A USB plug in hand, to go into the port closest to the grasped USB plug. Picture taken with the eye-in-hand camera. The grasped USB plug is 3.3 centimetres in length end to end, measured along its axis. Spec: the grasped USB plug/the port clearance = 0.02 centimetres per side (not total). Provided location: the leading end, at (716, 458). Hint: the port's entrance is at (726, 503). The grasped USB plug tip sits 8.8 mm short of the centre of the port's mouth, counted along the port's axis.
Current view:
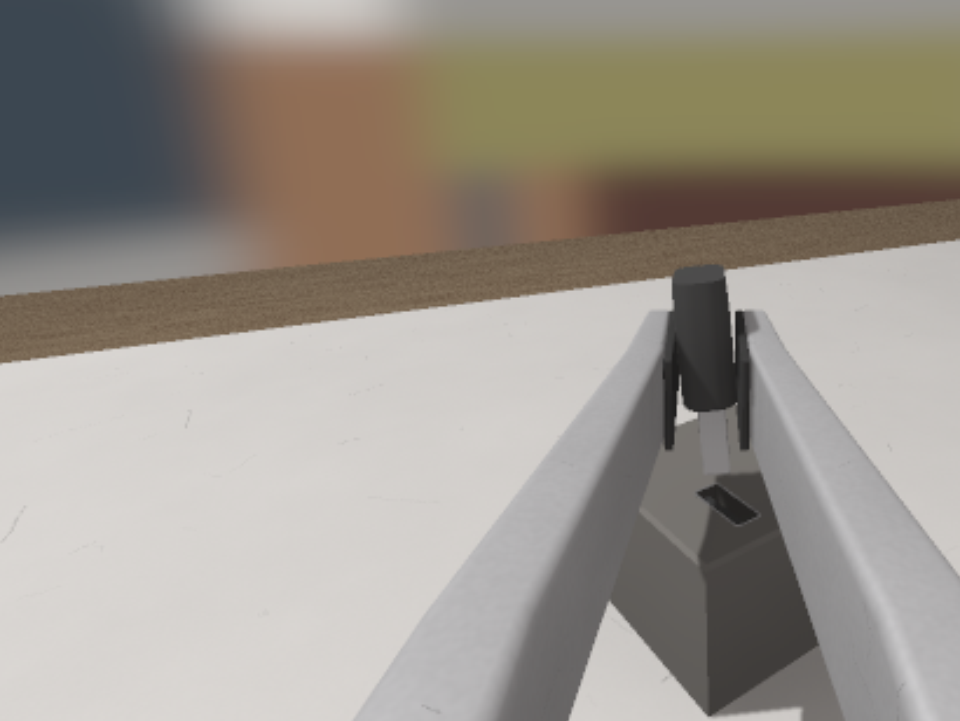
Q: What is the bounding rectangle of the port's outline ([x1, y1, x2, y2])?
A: [695, 483, 759, 525]
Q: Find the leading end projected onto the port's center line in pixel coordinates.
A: (726, 459)
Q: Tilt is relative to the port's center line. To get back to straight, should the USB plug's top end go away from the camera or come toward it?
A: Toward
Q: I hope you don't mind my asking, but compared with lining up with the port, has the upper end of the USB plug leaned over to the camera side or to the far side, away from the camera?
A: Far side
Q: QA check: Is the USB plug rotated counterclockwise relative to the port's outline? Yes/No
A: No
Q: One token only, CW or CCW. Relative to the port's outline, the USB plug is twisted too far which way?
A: CW
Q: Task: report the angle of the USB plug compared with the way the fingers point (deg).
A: 95.5°
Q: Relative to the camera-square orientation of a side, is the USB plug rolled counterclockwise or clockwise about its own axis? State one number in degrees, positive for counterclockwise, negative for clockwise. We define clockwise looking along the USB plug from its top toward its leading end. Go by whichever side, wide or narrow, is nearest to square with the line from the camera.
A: -1.9
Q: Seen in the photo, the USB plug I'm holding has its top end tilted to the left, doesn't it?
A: Yes
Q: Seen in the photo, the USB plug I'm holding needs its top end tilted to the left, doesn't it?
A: No
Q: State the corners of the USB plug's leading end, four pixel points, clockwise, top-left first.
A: (704, 445), (728, 443), (730, 473), (703, 476)
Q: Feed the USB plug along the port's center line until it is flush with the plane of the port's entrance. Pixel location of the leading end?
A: (717, 503)
